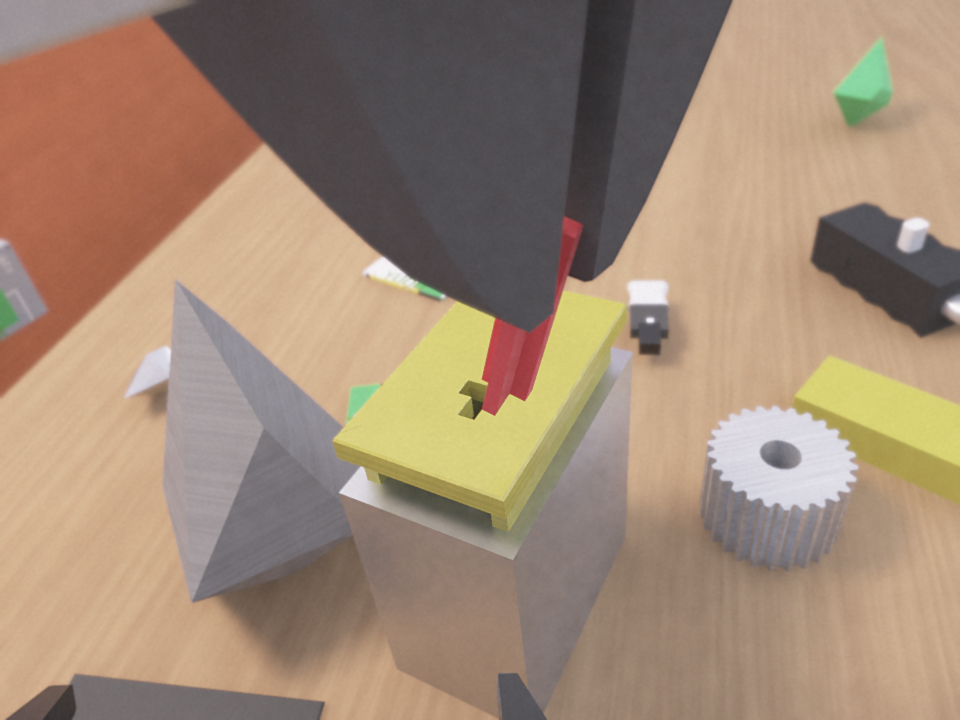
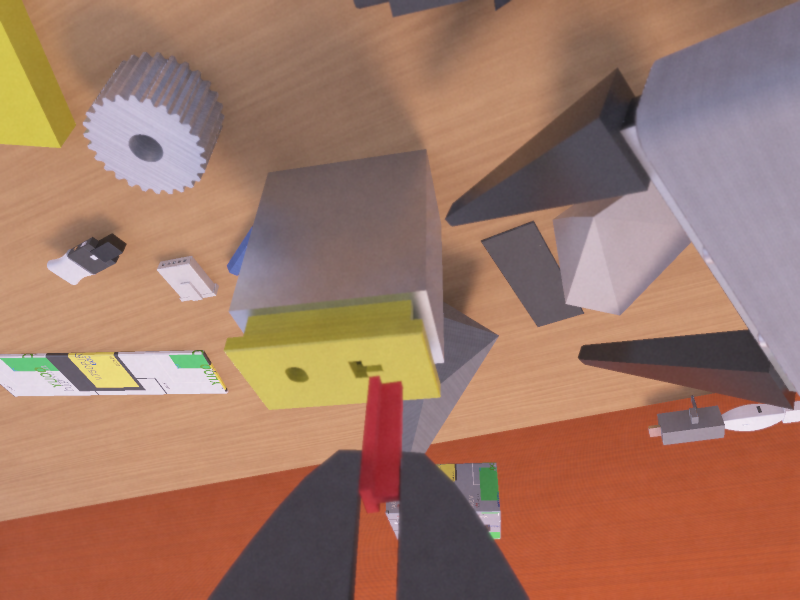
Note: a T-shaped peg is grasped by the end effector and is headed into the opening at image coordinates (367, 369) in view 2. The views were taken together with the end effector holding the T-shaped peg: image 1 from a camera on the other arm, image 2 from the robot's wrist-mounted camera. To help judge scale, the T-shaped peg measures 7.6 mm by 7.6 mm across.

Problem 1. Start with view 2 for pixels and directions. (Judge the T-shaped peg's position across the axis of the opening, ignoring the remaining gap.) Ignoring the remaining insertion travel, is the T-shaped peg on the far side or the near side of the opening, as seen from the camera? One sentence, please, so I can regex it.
It is on the near side.

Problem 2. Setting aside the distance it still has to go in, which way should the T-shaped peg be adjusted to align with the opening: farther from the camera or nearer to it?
Farther

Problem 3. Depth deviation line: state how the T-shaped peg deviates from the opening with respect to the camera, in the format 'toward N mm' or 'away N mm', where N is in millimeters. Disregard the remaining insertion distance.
toward 11.6 mm

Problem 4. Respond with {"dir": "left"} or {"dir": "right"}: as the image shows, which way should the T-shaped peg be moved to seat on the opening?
{"dir": "left"}

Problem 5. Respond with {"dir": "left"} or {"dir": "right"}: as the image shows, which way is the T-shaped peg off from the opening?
{"dir": "right"}

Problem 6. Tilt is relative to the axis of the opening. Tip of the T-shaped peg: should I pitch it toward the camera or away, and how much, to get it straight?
Toward, 17°

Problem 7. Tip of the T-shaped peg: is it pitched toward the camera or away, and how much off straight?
Away, 17°
